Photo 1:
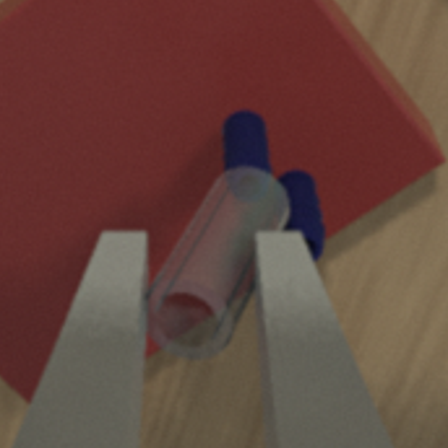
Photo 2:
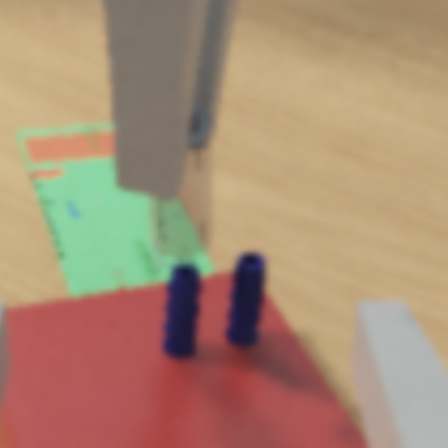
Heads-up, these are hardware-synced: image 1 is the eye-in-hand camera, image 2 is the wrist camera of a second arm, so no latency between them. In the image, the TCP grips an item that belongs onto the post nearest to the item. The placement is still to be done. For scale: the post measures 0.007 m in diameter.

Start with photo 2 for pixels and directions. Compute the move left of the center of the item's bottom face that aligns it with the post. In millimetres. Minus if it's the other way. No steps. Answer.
-1
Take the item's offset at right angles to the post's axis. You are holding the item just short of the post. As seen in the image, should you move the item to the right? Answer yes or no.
Yes
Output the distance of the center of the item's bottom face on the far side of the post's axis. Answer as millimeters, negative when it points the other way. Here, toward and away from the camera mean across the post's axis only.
0
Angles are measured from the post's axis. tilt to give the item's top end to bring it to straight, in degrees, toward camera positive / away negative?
-16°
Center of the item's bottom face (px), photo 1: (250, 202)
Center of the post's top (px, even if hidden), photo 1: (249, 185)
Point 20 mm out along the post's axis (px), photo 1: (255, 258)
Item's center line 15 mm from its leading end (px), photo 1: (220, 257)
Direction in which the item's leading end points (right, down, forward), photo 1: [0.29, -0.45, 0.84]
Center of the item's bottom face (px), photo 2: (181, 236)
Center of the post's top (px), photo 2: (185, 270)
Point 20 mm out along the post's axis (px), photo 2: (193, 180)
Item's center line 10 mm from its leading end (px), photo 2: (180, 200)
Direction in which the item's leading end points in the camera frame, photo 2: [0.03, 0.61, 0.79]
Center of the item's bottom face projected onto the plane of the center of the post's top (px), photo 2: (178, 269)
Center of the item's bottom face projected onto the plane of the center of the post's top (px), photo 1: (248, 177)
